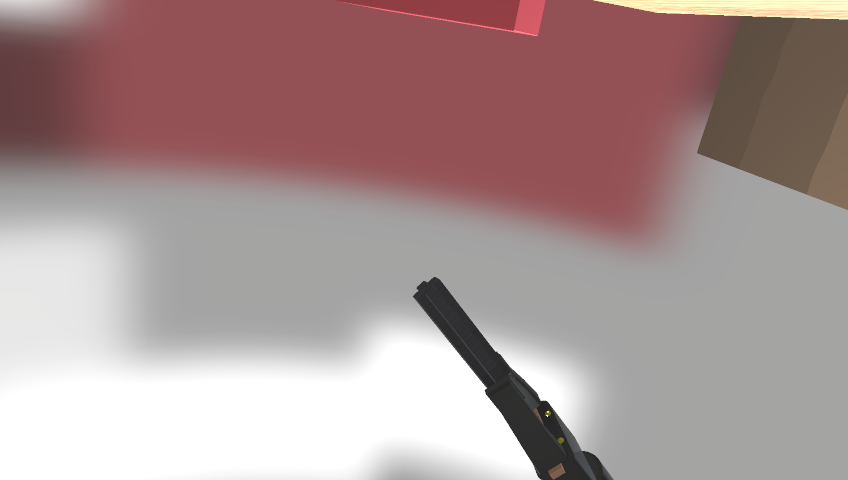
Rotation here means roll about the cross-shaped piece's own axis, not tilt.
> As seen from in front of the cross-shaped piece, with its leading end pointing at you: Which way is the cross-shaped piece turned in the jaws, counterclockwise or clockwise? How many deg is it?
19° counterclockwise

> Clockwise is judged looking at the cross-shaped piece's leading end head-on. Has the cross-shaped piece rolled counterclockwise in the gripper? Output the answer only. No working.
yes

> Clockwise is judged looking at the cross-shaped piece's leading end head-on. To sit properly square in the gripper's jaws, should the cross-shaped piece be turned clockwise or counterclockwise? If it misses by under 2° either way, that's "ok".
clockwise

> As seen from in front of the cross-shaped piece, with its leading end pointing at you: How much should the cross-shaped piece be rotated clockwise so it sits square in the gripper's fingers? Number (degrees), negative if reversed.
19
